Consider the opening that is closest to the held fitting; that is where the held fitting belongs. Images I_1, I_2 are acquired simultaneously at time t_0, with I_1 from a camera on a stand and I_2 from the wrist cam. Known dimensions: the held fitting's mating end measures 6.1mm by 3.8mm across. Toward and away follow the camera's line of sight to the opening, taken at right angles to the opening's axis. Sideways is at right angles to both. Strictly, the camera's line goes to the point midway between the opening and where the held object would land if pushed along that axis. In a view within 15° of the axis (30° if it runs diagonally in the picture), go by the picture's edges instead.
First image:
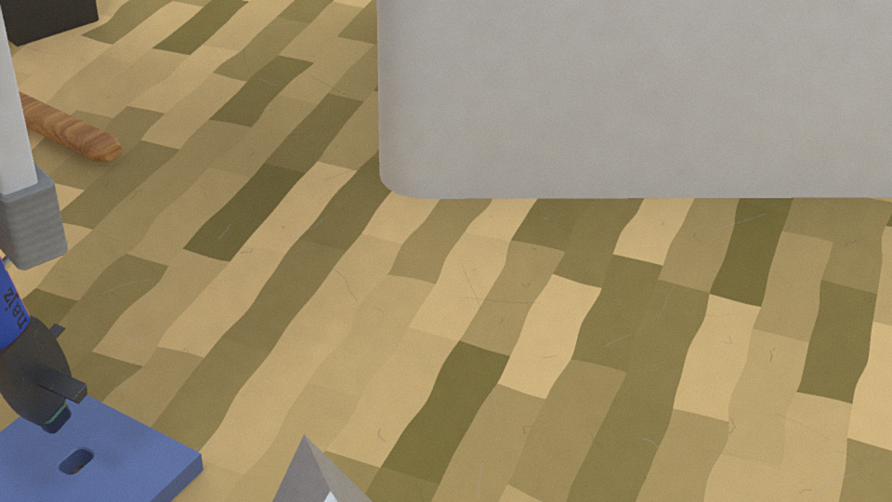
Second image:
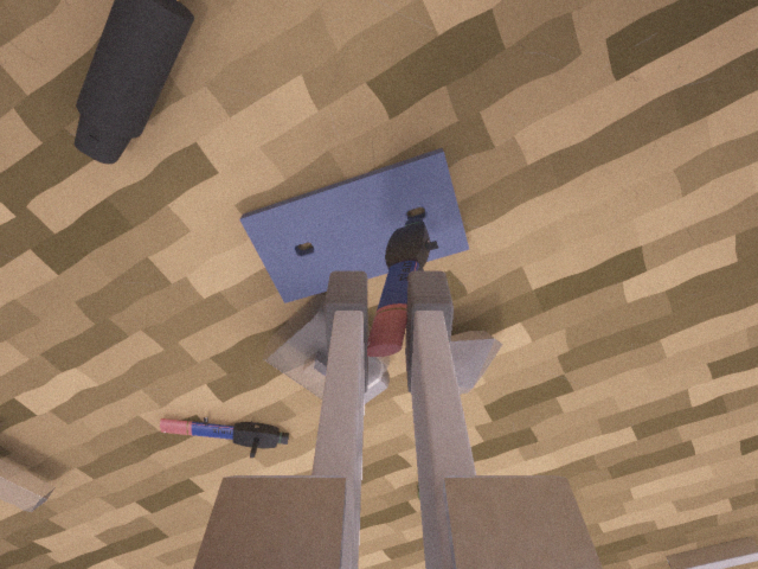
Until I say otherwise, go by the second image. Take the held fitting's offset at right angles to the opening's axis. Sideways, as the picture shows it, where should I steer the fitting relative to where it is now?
Further right

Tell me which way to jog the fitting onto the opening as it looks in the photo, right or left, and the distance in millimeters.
Right, 1 millimeter

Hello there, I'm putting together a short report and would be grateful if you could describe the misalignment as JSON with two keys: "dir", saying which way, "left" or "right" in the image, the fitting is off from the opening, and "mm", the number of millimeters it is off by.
{"dir": "left", "mm": 1}

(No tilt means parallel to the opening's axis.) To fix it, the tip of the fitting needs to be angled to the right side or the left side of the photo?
It needs to be angled to the left side.

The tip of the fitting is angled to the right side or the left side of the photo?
It is angled to the right side.

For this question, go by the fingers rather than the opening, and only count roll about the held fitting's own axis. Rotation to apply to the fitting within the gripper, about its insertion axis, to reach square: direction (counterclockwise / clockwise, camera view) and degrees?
clockwise, 22°

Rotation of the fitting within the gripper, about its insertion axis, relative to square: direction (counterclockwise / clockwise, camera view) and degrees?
counterclockwise, 22°

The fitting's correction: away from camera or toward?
Away from the camera.

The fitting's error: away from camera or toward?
Toward the camera.

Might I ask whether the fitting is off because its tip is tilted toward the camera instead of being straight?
Yes
